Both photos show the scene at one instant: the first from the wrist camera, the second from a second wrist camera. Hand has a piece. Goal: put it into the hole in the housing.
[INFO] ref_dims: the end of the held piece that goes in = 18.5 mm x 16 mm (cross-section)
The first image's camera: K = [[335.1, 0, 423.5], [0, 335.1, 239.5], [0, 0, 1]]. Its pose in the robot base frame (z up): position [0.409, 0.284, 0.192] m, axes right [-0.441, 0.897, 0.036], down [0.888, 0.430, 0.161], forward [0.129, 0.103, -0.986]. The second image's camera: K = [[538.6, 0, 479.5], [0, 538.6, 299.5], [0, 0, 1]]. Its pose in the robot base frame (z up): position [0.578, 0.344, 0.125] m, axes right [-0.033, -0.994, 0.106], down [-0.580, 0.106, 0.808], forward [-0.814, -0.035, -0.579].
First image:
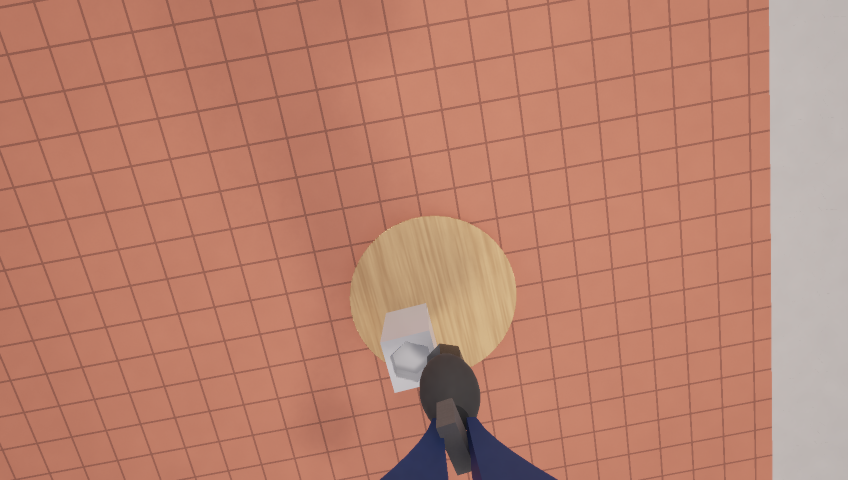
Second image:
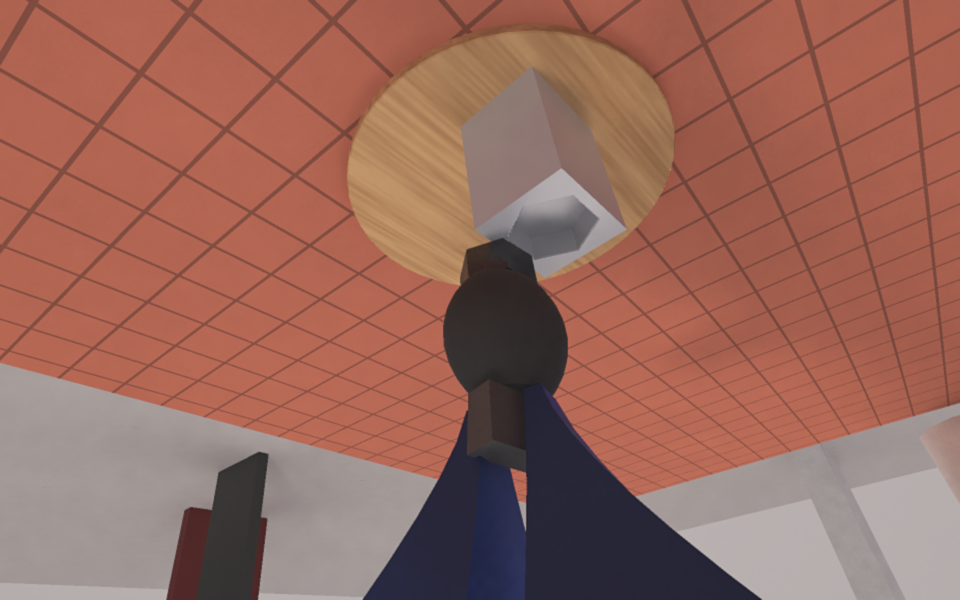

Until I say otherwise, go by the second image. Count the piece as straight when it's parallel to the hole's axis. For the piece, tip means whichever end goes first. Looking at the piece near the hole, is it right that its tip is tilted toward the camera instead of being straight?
No
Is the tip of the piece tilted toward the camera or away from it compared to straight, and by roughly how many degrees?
Away from the camera, 6°
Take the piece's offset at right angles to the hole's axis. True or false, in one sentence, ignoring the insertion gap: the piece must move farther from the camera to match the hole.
False, it must not move farther from the camera.
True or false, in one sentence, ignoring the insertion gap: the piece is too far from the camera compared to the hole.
True, it is too far from the camera.
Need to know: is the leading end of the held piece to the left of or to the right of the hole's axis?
left
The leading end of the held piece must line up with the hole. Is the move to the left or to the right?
right
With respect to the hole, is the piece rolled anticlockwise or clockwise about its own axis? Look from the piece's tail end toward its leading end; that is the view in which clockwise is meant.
anticlockwise
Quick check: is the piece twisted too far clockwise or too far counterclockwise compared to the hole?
counterclockwise
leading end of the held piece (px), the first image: [445, 358]
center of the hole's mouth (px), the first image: [411, 362]
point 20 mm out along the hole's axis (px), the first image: [411, 386]
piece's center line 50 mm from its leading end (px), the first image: [456, 447]
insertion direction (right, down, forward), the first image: [-0.04, -0.16, 0.99]
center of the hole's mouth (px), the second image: [552, 229]
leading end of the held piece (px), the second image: [494, 264]
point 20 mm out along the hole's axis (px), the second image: [569, 299]
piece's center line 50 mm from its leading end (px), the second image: [523, 457]
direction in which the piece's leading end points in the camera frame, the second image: [-0.08, -0.75, 0.66]
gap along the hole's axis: 1.2 mm
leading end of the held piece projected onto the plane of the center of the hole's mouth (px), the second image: [494, 260]
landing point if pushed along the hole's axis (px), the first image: [445, 357]
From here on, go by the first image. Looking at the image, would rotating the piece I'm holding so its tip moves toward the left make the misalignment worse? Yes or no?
No
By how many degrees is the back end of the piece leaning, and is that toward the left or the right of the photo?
2°, toward the left.
